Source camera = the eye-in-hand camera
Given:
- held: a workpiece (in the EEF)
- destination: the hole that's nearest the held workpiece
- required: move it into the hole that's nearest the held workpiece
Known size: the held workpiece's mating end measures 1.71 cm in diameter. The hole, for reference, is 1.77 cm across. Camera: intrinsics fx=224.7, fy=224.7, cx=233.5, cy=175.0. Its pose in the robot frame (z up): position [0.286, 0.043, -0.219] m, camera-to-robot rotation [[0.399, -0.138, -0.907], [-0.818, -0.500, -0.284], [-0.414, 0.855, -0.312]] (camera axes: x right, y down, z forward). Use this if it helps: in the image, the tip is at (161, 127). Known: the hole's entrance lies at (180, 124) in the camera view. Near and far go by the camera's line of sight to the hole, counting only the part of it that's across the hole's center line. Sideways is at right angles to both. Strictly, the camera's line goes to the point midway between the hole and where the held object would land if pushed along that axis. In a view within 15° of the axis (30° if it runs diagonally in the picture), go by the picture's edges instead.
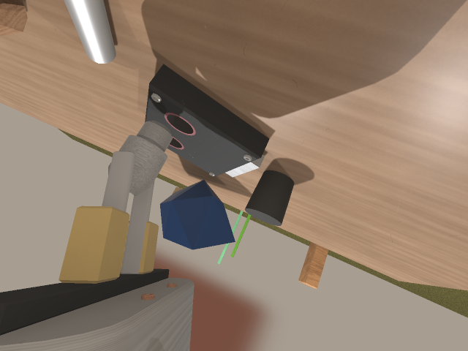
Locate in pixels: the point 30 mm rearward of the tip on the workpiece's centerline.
(133, 172)

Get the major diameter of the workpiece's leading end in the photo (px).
22 px

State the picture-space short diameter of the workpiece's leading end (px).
7 px

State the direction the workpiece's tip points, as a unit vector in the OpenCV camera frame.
[0.40, -0.87, 0.30]

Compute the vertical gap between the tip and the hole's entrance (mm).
8.3 mm

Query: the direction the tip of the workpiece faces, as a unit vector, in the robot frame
[0.00, 0.02, -1.00]

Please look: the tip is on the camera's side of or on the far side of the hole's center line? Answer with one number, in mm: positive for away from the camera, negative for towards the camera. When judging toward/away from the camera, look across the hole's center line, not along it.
-0.3

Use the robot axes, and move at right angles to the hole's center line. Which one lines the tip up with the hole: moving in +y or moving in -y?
-y

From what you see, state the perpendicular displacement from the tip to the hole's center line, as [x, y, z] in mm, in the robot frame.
[-0.8, -8.0, 0.0]
